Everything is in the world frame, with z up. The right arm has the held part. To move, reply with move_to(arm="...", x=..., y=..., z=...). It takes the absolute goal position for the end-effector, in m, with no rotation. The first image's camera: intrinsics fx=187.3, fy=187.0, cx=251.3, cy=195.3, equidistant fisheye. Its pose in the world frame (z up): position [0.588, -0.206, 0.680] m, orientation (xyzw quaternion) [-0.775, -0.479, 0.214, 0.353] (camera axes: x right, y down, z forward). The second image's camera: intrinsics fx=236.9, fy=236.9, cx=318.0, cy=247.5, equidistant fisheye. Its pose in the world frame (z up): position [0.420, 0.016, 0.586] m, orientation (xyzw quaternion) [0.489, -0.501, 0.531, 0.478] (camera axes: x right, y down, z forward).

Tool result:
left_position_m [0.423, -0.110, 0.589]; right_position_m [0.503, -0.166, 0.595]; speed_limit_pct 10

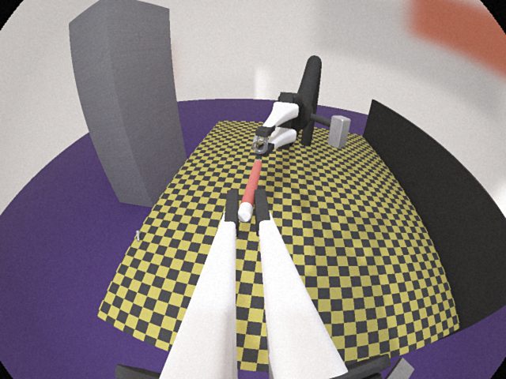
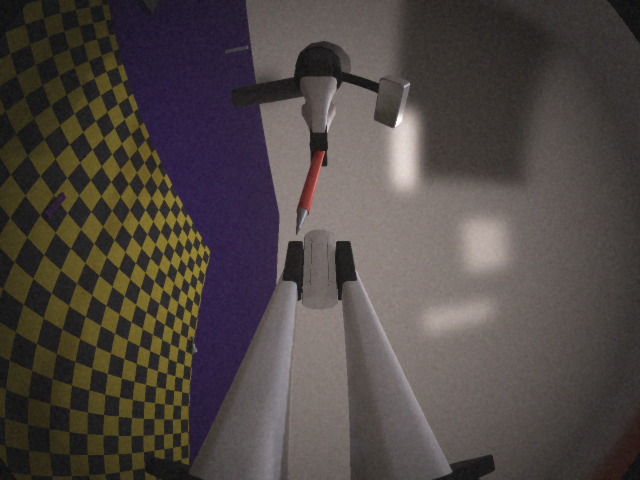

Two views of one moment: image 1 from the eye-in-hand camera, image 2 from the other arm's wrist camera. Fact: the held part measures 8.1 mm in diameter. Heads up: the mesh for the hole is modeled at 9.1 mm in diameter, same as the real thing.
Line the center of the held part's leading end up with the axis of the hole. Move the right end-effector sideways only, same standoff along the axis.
move_to(arm="right", x=0.502, y=-0.166, z=0.608)
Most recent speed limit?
10%
